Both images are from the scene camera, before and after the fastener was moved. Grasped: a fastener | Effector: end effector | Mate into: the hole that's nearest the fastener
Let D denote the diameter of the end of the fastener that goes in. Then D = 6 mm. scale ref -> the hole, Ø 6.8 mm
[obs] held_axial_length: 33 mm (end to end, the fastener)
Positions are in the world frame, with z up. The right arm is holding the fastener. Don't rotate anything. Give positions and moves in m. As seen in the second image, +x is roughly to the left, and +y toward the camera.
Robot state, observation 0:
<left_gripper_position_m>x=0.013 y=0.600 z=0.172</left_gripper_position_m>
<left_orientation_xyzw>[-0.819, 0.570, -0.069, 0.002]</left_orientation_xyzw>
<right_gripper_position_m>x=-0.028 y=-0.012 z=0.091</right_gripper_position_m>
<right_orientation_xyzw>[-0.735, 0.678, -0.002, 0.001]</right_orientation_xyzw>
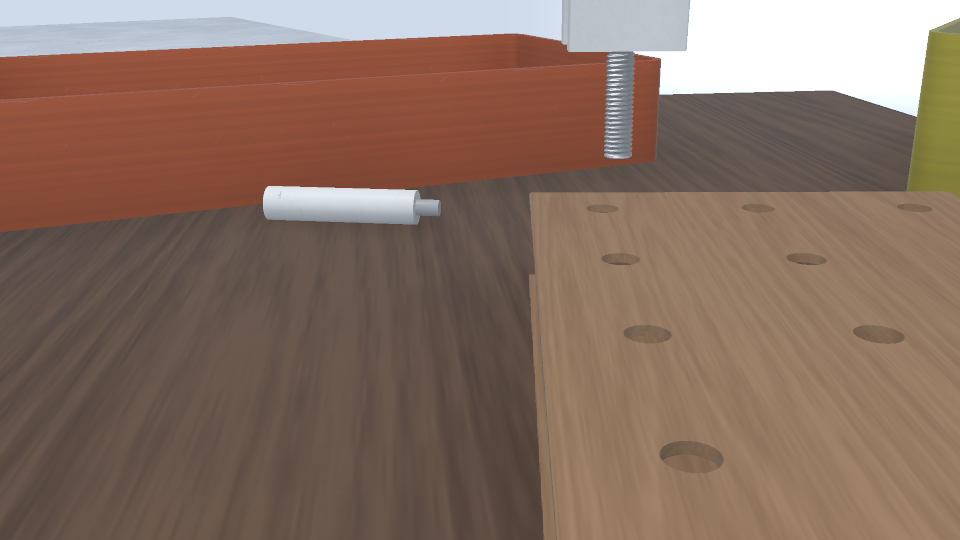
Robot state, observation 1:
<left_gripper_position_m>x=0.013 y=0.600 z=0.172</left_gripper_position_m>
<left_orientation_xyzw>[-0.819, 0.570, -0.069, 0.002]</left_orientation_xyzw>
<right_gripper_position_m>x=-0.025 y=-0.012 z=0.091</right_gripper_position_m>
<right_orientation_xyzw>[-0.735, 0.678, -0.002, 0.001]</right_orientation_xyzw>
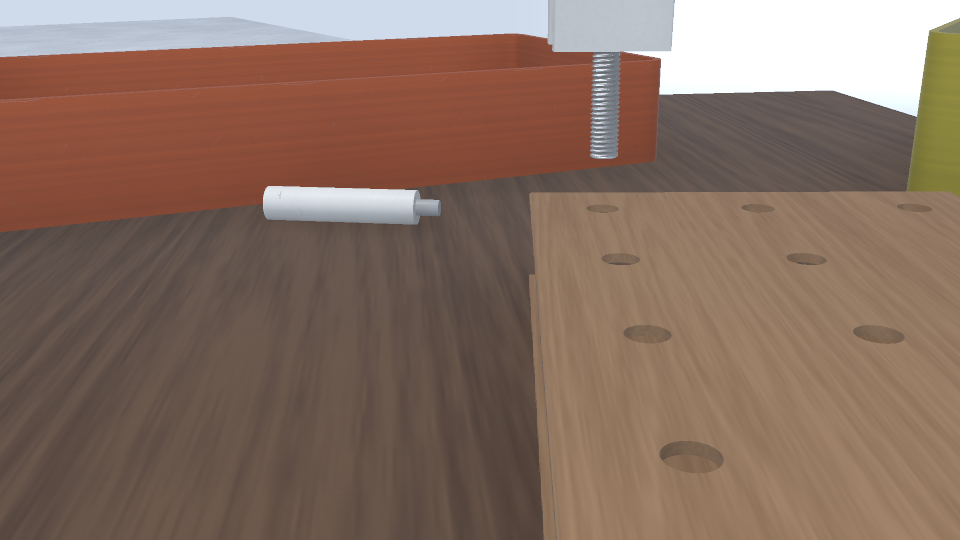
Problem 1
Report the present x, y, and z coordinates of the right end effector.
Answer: x=-0.025 y=-0.012 z=0.091

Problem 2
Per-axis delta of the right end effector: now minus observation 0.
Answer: x=0.003 y=0.000 z=0.000

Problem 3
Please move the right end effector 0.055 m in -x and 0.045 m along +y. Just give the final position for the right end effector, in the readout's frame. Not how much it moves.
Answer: x=-0.080 y=0.033 z=0.091
